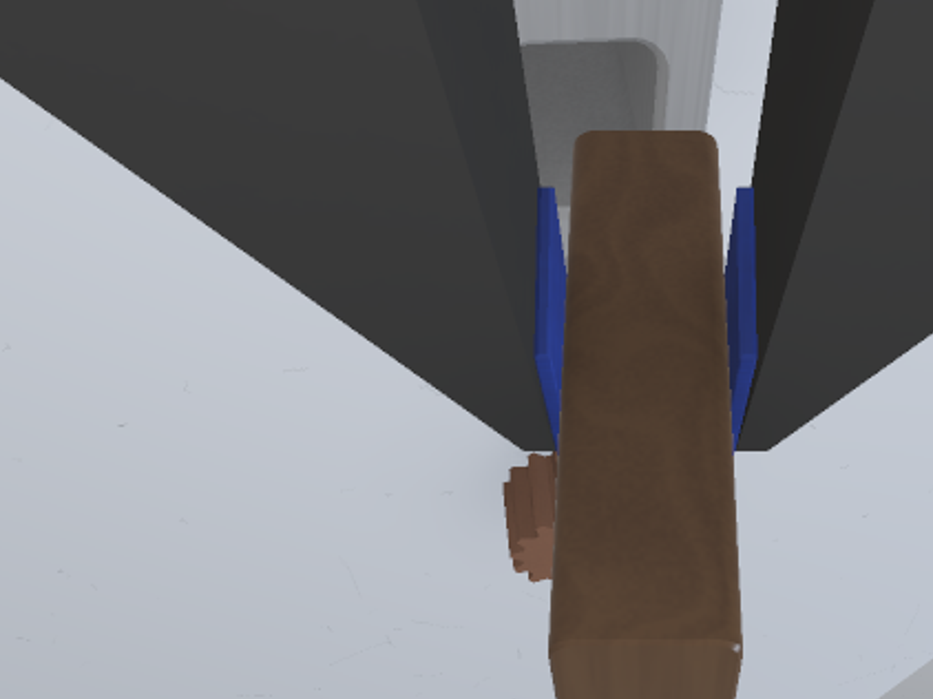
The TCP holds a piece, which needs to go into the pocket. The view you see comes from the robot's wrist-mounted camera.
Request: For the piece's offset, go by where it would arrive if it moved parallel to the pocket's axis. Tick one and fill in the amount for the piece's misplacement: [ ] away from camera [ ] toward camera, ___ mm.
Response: Away from camera, 1 mm
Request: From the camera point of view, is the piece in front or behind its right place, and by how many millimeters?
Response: Behind, 1 mm
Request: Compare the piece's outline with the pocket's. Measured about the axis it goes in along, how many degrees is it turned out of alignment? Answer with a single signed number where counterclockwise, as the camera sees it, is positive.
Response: +3 degrees
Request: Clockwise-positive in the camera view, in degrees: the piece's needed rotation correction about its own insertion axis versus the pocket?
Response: 3°
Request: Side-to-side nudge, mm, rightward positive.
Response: -6 mm
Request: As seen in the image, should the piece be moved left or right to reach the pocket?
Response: Left
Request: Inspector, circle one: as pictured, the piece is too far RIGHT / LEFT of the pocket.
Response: Right
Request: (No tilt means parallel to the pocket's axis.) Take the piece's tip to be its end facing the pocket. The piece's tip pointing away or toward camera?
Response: away
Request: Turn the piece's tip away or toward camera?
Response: toward
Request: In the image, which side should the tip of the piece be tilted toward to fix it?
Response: Left
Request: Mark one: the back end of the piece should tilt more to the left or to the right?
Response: right
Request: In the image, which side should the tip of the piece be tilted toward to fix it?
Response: Left
